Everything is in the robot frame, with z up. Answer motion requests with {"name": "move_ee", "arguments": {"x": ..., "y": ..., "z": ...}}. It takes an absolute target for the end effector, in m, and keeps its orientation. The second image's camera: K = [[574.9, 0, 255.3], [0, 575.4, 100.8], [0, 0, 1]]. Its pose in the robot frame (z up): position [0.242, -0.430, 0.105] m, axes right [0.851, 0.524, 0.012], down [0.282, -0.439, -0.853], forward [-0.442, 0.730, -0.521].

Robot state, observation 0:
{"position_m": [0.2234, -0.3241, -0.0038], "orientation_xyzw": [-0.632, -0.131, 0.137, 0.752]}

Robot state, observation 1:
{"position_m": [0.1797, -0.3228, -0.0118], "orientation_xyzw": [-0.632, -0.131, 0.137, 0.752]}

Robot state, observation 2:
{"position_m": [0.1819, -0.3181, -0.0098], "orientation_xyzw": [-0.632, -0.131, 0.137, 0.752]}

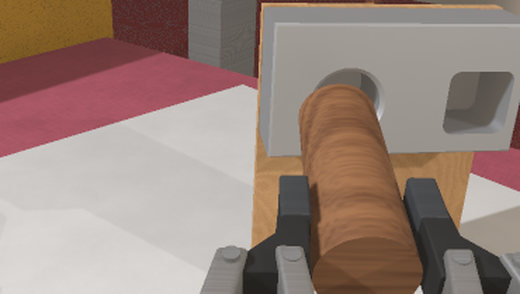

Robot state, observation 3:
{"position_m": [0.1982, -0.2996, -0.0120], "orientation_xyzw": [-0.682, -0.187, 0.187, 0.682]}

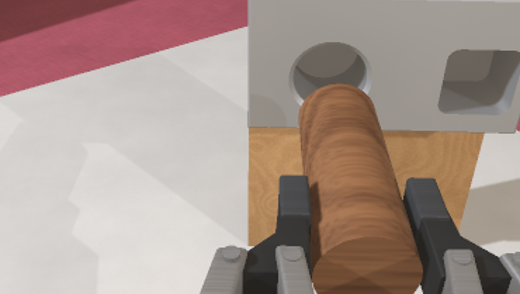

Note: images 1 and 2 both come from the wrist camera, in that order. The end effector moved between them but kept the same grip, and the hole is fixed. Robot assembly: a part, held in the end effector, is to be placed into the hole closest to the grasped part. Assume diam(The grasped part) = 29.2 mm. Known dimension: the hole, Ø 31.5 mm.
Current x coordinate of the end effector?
0.1982 m

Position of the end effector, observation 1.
[0.1797, -0.3228, -0.0118]

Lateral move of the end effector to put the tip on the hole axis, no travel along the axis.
{"name": "move_ee", "arguments": {"x": 0.1982, "y": -0.2996, "z": -0.0120}}

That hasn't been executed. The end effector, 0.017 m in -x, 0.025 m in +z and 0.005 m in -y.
{"name": "move_ee", "arguments": {"x": 0.1812, "y": -0.3046, "z": 0.0130}}
